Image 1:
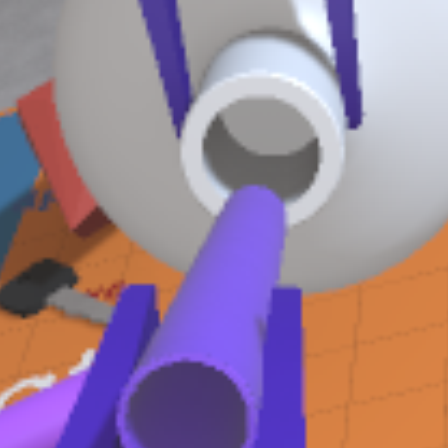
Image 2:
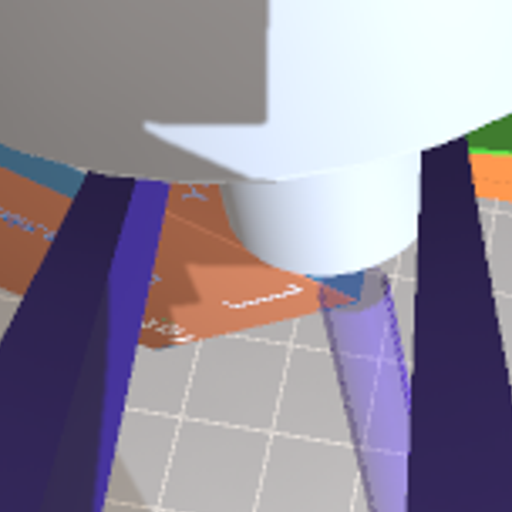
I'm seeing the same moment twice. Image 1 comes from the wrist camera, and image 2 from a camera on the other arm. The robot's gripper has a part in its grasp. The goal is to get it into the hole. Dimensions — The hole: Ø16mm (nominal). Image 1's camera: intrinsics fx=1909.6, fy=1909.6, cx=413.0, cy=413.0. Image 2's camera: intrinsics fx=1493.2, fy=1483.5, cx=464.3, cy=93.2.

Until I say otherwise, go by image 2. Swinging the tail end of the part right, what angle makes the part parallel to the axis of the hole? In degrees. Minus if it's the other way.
-2

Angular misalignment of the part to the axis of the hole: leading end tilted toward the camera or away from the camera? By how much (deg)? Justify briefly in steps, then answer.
Leading end at [353, 287]
30 mm back along its center line: [390, 457]
If it were straight, that would be at [377, 422]
The difference has a component of 38.9 px toward the camera
At about 6.86 px/mm, that's 38.9 / 6.86 = 5.7 mm
Its tail end leans asin(5.7 / 30) = 11° that way, so its leading end points away from the camera
So: Away, 11 degrees

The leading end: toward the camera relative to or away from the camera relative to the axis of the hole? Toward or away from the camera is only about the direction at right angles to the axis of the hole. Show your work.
Image 2: leading end at [353, 287], hole at [333, 190]
Image 1: leading end at [254, 219], hole at [261, 154]
Let g be the gap along the axis, d the offset away from image 2's camera, and s the offset to the right in image 2
s ≈ 0.3 mm
In image 2 it looks 11.4 mm out along the axis: 0.64 g - 0.77 d = 11.4
In image 1 it looks 8.0 mm out along the axis: 0.26 g + 0.94 d - 0.21 s = 8.0
Solving: g = 21.1 mm, d = 2.7 mm
So: Away

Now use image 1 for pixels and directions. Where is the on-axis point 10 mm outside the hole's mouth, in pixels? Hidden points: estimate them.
[256, 173]

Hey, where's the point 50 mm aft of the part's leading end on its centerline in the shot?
[238, 267]

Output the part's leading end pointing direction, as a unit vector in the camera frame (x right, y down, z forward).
[-0.05, -0.19, 0.98]

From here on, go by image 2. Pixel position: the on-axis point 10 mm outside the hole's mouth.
[343, 249]

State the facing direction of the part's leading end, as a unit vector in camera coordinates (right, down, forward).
[-0.11, -0.80, -0.59]

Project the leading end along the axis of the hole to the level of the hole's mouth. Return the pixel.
[333, 169]

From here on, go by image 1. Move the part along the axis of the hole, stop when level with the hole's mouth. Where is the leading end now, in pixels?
[263, 175]
